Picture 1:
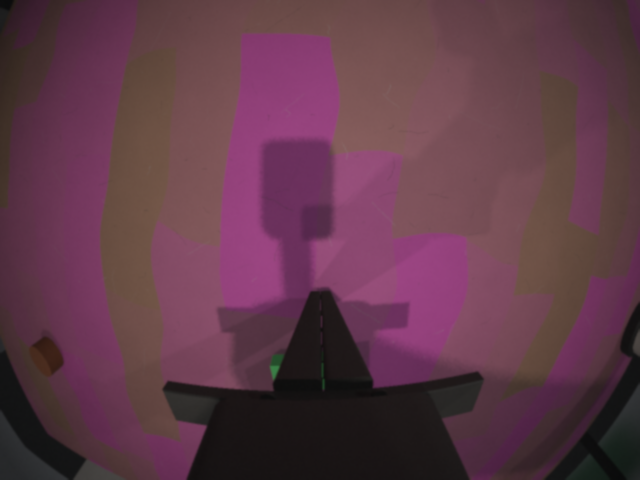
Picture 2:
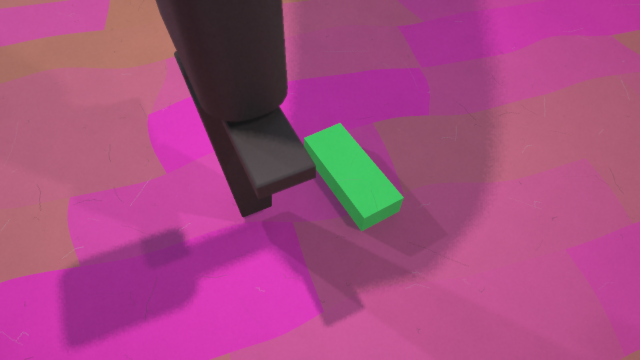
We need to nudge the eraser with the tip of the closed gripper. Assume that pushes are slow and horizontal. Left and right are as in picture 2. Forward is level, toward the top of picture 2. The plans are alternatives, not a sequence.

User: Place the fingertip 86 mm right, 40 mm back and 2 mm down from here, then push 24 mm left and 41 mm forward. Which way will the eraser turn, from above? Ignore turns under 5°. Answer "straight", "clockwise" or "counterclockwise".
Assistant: straight

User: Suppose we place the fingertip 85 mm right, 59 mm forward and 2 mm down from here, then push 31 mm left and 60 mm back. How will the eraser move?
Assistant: It slides, and turns clockwise by about 35° (seen from above).

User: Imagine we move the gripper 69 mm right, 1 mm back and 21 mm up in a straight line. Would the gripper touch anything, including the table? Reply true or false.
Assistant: false

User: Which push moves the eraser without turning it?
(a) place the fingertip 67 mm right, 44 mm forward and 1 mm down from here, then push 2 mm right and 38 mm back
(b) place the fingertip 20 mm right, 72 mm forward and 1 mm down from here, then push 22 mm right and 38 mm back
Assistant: (b)

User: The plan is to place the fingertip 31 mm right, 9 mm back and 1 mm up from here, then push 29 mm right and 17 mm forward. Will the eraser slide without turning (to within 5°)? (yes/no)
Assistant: no

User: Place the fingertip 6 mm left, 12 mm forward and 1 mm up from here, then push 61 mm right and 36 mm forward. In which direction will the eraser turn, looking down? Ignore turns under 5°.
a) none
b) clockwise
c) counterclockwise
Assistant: b

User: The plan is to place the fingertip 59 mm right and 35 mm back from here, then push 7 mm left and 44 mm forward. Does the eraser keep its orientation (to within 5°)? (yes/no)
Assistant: yes

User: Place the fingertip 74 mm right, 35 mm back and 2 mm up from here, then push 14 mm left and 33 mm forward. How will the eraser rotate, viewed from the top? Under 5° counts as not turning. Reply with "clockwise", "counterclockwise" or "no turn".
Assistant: no turn

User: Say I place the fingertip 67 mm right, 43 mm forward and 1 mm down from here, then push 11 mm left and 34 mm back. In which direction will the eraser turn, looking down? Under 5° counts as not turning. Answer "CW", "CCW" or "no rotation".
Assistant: CW

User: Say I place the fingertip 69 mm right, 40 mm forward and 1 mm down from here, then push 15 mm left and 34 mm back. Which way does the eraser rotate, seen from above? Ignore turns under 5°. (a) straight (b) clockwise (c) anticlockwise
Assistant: b
